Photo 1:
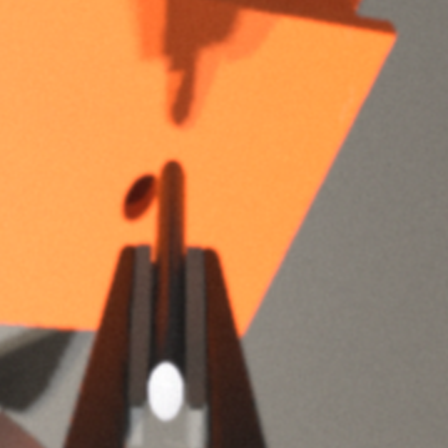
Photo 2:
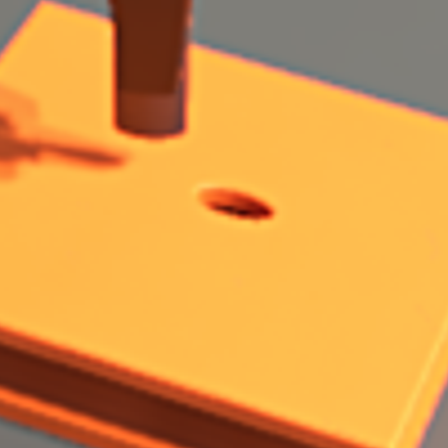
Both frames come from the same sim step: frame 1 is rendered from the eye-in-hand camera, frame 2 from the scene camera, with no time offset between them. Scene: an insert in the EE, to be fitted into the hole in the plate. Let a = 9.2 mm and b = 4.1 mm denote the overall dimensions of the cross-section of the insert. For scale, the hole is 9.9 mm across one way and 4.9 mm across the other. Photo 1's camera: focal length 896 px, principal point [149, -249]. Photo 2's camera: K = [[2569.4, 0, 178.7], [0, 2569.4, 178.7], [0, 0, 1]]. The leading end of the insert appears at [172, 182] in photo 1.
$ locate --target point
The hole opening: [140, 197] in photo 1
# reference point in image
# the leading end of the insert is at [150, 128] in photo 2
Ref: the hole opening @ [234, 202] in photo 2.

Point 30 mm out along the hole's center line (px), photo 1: [173, 408]
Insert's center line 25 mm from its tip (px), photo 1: [166, 357]
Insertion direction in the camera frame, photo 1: [-0.14, -0.40, 0.91]
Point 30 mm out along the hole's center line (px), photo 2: [260, 1]
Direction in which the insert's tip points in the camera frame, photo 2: [-0.02, 0.64, 0.77]
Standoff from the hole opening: 0.73 cm
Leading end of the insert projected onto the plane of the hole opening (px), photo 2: [145, 175]
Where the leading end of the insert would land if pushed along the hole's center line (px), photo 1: [164, 141]
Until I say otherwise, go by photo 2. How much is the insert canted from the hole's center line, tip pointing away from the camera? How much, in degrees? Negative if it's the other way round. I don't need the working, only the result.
11.1
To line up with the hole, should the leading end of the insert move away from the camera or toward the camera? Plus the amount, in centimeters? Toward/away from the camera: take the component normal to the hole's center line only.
Toward, 0.32 cm
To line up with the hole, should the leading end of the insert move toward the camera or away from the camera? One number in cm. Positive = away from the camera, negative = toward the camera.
-0.32
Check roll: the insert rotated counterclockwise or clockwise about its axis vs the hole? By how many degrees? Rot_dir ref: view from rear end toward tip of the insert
Counterclockwise, 17.6°
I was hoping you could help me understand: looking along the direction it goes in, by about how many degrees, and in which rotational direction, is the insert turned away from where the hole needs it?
17.6° counterclockwise
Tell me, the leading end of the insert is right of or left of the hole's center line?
Left
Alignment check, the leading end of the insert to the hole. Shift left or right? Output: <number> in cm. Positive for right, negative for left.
1.11
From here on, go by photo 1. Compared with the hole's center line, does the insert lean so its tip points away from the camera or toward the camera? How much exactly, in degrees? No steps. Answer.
Away, 5.0°
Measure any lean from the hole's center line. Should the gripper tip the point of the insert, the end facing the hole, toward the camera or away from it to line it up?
Toward the camera
